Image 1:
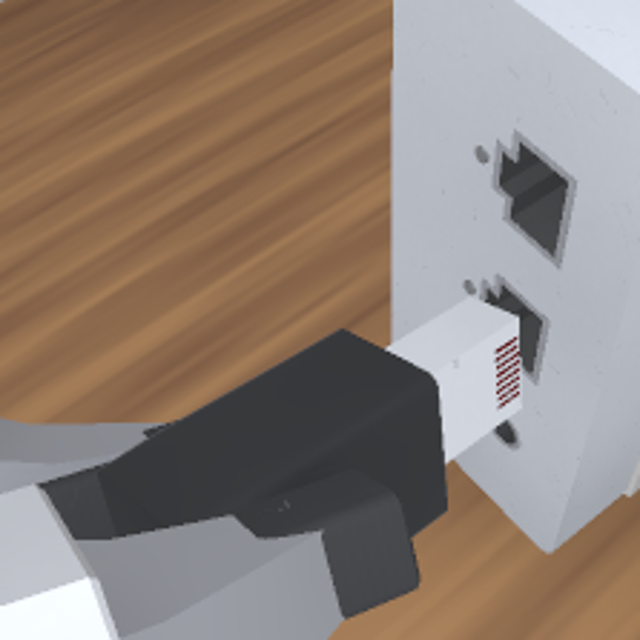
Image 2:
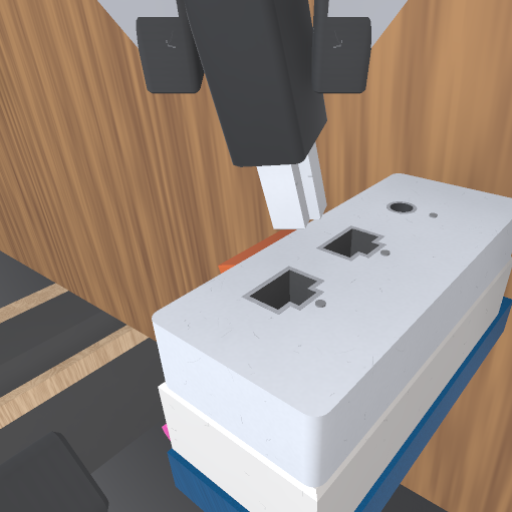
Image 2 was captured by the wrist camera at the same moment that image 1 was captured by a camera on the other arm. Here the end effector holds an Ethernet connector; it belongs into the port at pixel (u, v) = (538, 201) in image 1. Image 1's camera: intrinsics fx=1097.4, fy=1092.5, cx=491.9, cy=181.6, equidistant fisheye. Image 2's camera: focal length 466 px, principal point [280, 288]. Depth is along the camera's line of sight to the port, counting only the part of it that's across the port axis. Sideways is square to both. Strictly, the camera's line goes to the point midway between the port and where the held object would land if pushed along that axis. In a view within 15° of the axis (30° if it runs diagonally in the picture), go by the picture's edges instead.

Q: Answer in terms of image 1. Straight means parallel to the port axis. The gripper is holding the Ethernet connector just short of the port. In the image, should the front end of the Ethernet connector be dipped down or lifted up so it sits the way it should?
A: up
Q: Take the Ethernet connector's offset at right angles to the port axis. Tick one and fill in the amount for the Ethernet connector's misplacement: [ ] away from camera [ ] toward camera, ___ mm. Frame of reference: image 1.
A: Away from camera, 8.0 mm
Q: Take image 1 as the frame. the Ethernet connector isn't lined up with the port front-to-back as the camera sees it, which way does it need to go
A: forward, toward the camera
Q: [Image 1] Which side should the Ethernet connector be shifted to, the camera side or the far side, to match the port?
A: The camera side, 8.0 mm.
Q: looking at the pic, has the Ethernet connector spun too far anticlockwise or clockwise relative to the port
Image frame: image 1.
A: anticlockwise
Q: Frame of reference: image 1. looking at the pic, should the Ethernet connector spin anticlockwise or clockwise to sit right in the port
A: clockwise
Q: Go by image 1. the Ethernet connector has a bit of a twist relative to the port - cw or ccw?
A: ccw
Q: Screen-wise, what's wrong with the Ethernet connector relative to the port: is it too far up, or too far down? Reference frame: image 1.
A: It's too far down on the screen.
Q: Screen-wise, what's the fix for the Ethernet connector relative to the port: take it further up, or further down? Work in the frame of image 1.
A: Take it further up on the screen.
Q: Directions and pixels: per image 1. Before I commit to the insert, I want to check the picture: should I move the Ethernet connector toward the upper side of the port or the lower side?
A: Move it toward the upper side in the picture.
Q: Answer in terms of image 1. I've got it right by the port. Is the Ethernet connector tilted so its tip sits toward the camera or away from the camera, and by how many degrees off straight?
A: Tip away from the camera, 13°
